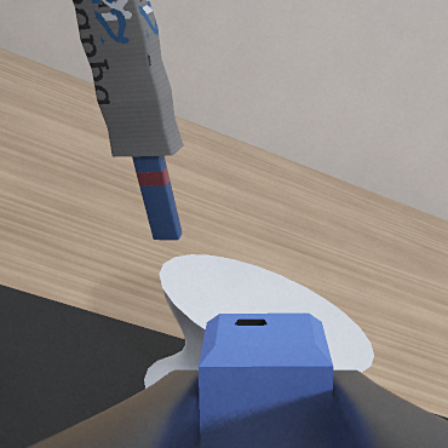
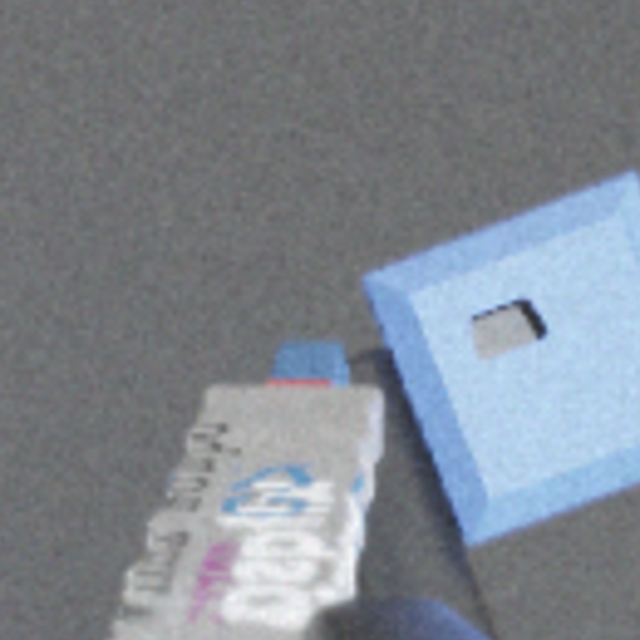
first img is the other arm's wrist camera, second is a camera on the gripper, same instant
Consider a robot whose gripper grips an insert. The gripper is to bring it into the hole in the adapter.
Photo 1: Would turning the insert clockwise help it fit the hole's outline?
No.
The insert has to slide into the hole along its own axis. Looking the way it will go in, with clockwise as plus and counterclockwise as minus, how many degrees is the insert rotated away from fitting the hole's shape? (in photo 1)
+21°
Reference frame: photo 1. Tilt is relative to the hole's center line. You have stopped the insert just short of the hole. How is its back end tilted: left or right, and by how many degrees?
Left, 10°
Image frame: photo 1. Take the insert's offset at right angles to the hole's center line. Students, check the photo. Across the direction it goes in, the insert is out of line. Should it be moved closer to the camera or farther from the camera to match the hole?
Closer
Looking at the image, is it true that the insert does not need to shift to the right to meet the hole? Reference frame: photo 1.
No
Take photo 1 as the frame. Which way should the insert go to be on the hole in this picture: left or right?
right
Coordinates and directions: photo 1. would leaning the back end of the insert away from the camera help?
yes
